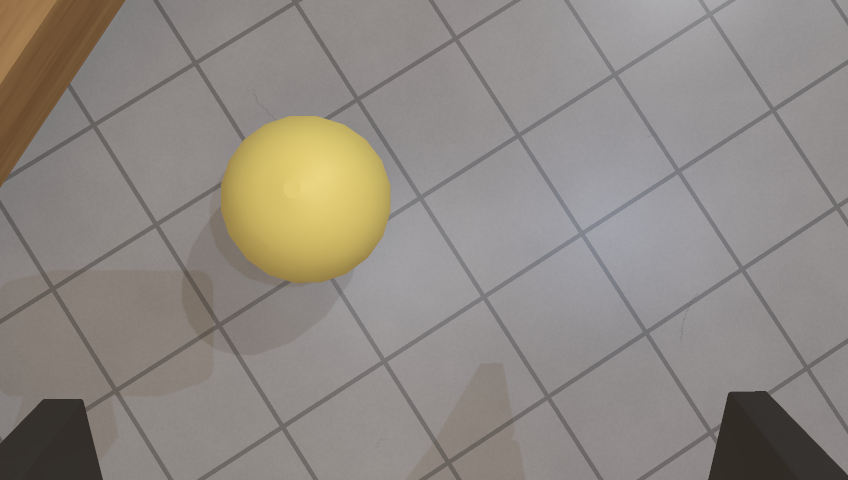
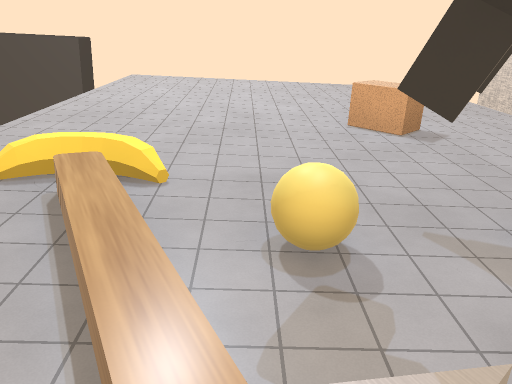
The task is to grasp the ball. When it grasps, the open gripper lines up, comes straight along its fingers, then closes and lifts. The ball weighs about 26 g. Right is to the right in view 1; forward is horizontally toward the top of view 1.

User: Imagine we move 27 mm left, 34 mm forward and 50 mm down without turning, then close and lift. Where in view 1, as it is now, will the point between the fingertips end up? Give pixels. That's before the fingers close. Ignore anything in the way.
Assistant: [299, 250]

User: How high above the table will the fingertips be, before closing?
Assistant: 31 mm

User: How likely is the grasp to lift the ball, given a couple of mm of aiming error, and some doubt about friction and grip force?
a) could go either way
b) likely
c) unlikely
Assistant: a

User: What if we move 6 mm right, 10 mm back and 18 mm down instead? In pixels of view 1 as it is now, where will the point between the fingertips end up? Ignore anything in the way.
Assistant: [442, 477]

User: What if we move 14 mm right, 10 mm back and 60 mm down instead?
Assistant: [463, 421]
